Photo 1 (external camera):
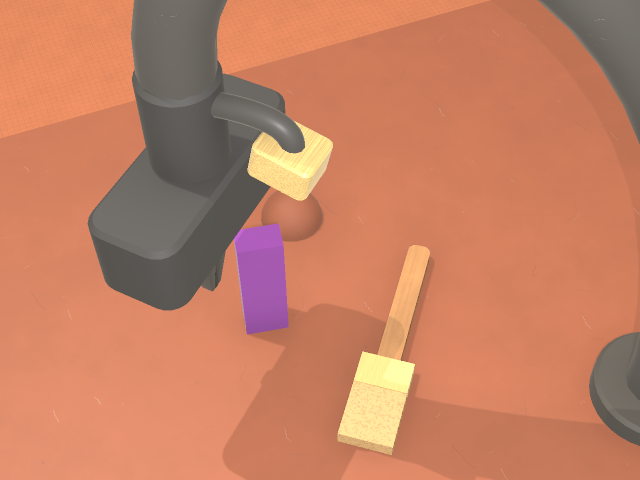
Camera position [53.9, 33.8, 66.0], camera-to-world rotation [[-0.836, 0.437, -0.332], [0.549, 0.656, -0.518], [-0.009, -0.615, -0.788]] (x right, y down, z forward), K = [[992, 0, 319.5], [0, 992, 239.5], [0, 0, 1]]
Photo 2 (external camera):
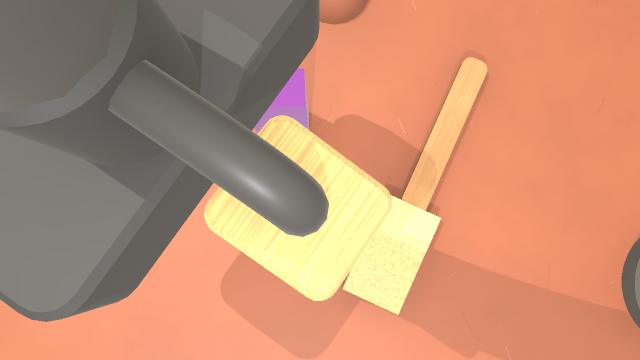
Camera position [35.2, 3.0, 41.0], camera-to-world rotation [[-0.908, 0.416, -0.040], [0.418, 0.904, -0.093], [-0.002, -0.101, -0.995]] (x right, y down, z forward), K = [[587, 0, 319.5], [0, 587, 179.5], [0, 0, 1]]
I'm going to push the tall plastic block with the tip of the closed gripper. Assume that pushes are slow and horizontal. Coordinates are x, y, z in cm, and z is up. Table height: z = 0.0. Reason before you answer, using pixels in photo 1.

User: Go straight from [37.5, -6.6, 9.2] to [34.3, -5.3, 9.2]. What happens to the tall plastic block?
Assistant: Center of mass: [262, 281]
Path: [209, 257] to [257, 249]
The push is 9.2 cm up, and the edge of the base is 1.7 cm past the center of mass.
Tipping takes table friction over about 0.2, and most tables have more.
Answer: It starts to tip over.
